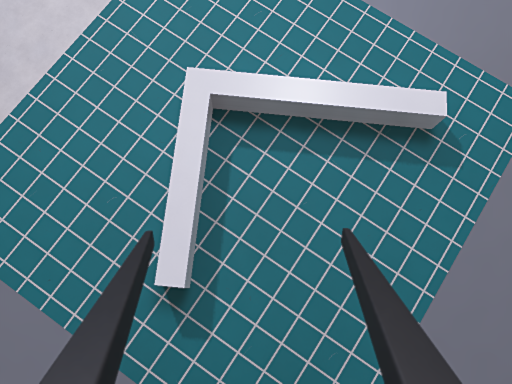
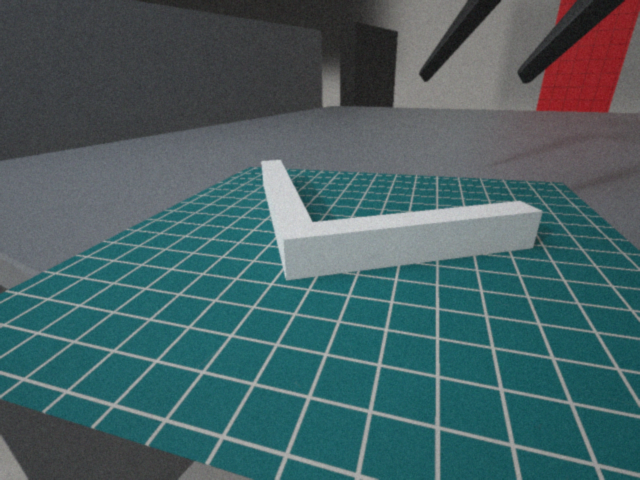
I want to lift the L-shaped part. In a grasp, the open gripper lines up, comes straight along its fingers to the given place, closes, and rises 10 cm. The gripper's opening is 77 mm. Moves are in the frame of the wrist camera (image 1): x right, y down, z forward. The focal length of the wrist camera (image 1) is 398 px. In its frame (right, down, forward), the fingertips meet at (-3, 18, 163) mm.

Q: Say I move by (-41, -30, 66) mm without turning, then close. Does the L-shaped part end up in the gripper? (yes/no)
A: no
